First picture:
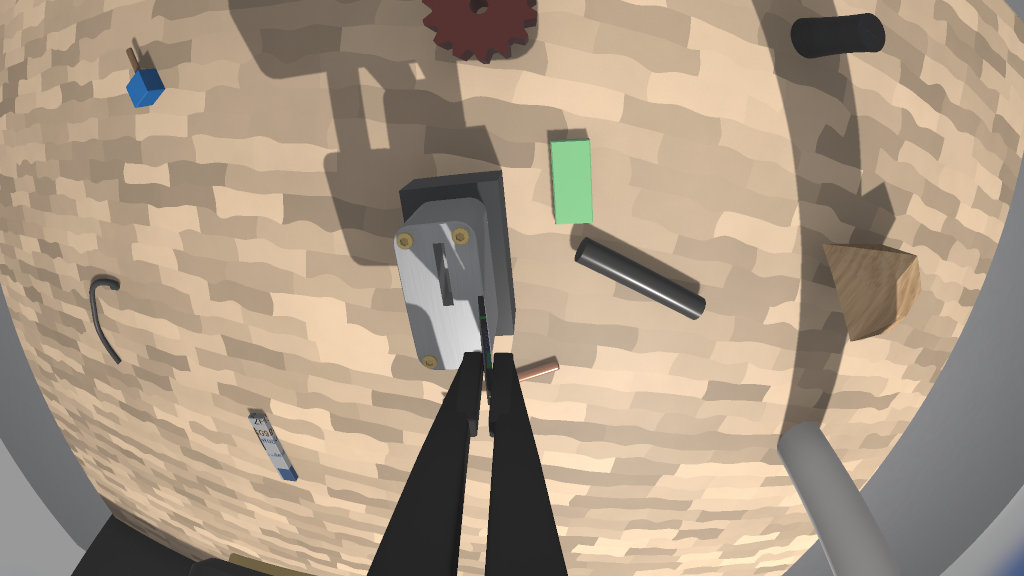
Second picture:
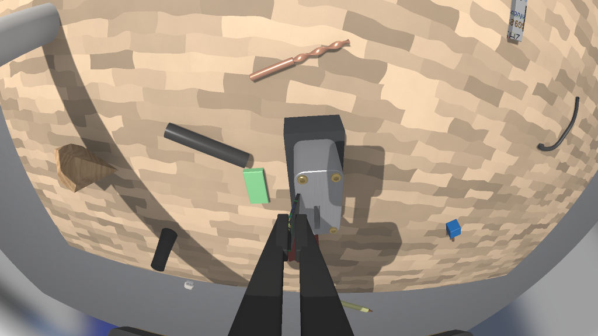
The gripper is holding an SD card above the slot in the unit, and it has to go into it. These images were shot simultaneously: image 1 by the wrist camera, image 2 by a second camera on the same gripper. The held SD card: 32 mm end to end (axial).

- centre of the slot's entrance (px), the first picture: [443, 275]
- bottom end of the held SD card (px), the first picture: [481, 317]
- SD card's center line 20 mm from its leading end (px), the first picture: [486, 358]
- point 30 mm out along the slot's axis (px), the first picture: [426, 312]
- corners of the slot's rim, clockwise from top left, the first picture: [432, 243], [443, 242], [454, 305], [443, 306]
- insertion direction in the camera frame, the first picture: [0.04, -0.43, 0.90]
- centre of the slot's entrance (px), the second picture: [317, 218]
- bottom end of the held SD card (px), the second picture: [297, 209]
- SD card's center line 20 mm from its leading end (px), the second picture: [293, 224]
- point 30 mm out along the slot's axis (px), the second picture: [320, 251]
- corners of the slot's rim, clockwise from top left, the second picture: [313, 206], [320, 205], [320, 228], [314, 229]
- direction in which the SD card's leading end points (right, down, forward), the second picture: [0.13, -0.33, 0.93]
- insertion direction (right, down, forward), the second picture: [-0.03, -0.61, 0.79]
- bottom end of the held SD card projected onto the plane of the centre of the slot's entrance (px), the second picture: [297, 203]
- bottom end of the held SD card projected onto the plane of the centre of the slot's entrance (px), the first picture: [483, 311]

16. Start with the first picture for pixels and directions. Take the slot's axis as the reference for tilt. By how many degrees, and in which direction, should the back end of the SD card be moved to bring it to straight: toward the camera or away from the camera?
14°, toward the camera

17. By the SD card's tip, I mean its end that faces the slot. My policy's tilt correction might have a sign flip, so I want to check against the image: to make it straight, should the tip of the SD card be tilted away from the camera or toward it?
The tip should be tilted away from the camera.

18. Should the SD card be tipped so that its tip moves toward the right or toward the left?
Its tip should move toward the right.

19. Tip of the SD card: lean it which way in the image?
Right

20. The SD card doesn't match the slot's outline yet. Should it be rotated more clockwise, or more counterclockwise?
It should be rotated more counterclockwise.

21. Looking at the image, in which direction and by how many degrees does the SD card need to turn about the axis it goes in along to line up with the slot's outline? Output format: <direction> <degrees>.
counterclockwise 5

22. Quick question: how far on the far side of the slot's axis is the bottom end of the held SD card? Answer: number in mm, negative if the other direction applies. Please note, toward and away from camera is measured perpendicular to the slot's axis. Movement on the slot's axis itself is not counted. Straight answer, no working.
10

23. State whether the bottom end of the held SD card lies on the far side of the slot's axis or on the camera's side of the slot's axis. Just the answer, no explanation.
far side

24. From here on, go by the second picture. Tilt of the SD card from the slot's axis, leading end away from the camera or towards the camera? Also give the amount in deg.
19 degrees away

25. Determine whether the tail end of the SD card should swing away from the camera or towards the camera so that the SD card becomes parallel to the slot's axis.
away
